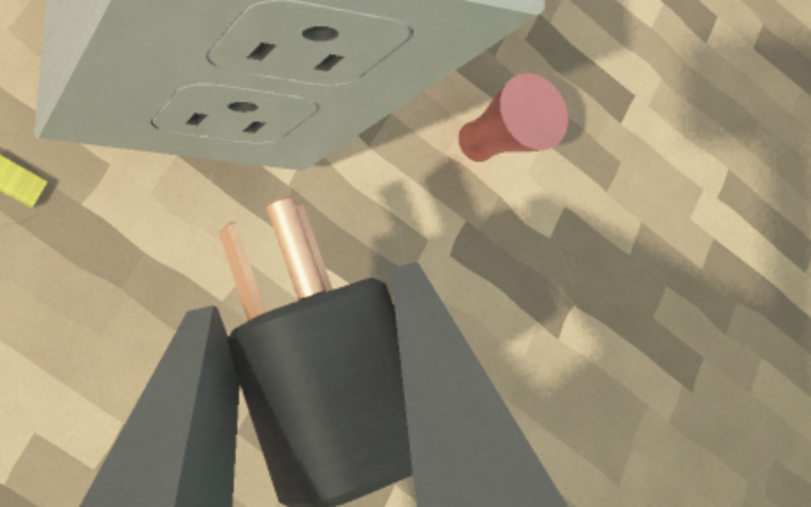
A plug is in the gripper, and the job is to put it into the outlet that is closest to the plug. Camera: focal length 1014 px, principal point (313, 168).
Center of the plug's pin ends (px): (268, 209)
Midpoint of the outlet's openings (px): (306, 46)
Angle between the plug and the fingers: 53 degrees
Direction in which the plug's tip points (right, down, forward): [-0.33, -0.93, 0.18]
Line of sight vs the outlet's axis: 67 degrees
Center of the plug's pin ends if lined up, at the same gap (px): (305, 200)
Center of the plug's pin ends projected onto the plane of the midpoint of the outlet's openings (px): (271, 61)
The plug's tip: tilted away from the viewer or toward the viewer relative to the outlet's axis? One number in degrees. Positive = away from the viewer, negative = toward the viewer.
-5
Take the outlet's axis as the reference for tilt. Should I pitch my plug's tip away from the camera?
Yes.
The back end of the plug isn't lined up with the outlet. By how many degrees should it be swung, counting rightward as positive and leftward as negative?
-20°
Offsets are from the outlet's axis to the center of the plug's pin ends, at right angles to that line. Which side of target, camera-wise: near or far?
Far.
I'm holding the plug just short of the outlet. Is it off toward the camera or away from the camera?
It's off away from the camera.
